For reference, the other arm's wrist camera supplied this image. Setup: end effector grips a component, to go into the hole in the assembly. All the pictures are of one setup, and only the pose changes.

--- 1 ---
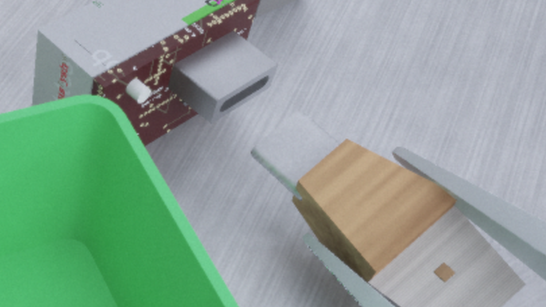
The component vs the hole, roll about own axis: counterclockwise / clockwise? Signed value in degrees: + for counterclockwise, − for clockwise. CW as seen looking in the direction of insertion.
+18.8
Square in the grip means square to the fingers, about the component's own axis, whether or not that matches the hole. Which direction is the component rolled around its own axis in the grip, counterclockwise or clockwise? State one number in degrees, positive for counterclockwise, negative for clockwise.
-15.2
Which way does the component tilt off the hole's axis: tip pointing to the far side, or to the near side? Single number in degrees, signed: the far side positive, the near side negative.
-4.1
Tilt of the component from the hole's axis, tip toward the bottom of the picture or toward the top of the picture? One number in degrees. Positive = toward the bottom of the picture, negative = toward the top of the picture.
-2.8
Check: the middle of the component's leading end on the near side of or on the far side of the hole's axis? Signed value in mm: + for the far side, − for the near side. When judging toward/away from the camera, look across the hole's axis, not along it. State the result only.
+4.6

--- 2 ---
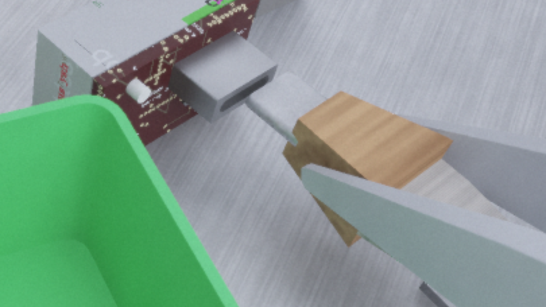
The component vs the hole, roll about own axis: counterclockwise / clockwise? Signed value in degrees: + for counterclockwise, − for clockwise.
0.0
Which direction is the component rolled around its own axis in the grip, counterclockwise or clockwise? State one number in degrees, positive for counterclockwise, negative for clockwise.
0.0
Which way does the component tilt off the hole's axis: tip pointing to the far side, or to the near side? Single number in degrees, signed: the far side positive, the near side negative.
-1.1
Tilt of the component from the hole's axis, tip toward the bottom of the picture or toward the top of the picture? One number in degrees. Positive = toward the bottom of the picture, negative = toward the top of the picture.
-1.2
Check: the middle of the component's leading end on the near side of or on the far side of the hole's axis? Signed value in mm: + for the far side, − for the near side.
+5.6

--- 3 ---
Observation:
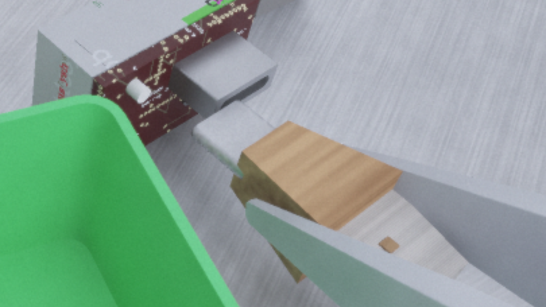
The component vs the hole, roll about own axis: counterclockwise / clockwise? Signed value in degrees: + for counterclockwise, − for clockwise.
+1.0
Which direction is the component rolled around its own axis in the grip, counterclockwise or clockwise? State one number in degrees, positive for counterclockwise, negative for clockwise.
+1.0
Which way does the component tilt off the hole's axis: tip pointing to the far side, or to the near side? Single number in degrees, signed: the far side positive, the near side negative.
0.0
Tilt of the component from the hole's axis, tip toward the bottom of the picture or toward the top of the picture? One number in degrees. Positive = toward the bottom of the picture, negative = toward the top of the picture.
0.0
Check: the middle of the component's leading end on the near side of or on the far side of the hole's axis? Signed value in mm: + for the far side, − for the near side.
-7.5

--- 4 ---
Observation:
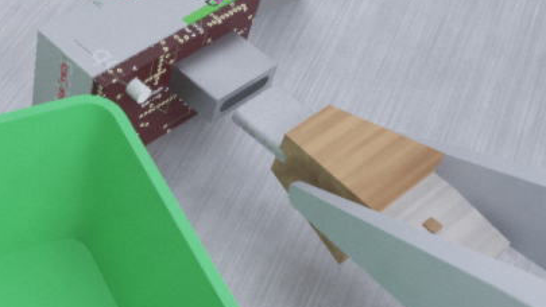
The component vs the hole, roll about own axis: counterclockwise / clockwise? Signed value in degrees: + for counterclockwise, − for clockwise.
0.0
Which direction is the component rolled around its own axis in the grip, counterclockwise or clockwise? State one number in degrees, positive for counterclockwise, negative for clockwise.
0.0
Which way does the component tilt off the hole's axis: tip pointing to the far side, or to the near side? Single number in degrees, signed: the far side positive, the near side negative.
0.0
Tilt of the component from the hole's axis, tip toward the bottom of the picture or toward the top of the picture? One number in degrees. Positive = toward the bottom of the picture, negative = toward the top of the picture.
0.0
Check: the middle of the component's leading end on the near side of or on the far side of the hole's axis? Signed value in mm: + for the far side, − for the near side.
0.0

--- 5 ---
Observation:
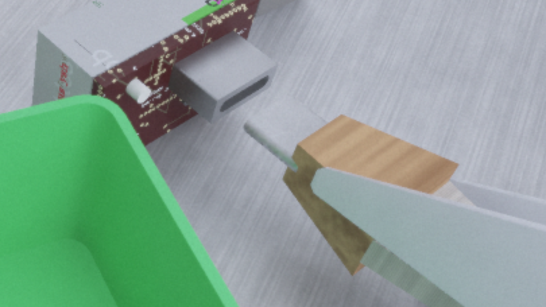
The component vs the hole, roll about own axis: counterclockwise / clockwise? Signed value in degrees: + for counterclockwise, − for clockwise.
0.0
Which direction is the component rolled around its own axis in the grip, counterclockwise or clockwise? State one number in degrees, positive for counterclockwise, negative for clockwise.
+30.9
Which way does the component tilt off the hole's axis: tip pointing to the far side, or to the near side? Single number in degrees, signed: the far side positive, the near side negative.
0.0
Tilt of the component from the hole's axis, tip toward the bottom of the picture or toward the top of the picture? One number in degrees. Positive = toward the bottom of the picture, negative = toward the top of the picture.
0.0
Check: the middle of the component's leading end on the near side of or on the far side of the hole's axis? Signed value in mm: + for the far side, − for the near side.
+0.1

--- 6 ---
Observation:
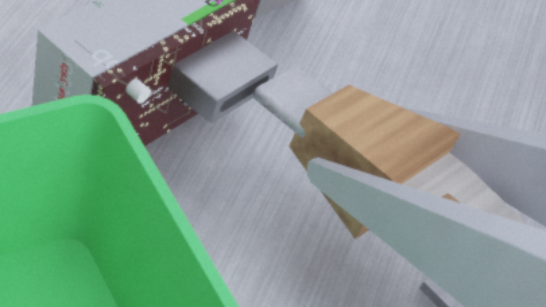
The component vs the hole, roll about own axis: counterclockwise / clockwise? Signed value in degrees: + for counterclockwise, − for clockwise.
-3.4
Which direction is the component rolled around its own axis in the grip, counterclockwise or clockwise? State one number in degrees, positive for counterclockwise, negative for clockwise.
-3.4
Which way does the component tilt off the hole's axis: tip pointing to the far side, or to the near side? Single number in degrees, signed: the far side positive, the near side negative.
+0.9
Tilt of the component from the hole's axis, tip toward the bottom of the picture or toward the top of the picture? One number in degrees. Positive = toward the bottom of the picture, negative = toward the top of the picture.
-0.9
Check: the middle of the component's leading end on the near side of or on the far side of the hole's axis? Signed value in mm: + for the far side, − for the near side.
+6.5

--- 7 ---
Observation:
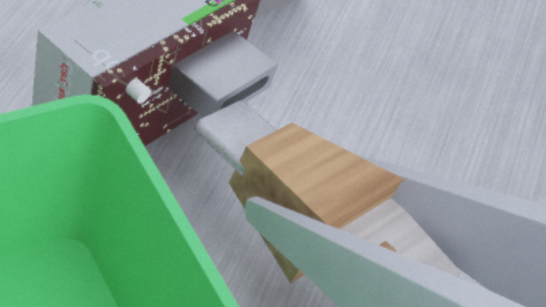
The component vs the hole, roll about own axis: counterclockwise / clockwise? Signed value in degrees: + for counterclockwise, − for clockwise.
-5.7
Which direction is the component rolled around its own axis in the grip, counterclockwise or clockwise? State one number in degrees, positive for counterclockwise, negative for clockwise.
0.0
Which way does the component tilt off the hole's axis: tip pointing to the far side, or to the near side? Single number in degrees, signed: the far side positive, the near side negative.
+0.5
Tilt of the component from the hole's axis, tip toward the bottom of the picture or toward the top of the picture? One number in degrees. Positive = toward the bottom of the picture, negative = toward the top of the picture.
-2.8
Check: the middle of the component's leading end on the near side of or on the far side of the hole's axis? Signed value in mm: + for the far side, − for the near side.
-7.3

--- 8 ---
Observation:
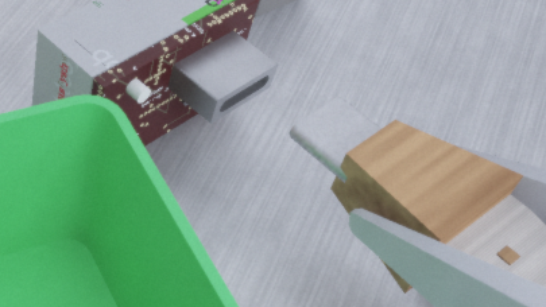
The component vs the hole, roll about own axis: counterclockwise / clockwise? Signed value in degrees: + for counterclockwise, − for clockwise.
+4.3
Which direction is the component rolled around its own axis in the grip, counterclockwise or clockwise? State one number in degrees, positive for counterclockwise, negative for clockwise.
0.0
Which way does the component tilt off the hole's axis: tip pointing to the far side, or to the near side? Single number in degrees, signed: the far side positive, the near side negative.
+1.4
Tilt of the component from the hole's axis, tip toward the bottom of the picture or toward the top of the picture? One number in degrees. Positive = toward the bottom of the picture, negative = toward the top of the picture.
-1.4
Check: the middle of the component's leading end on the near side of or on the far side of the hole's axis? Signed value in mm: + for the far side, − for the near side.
-6.8
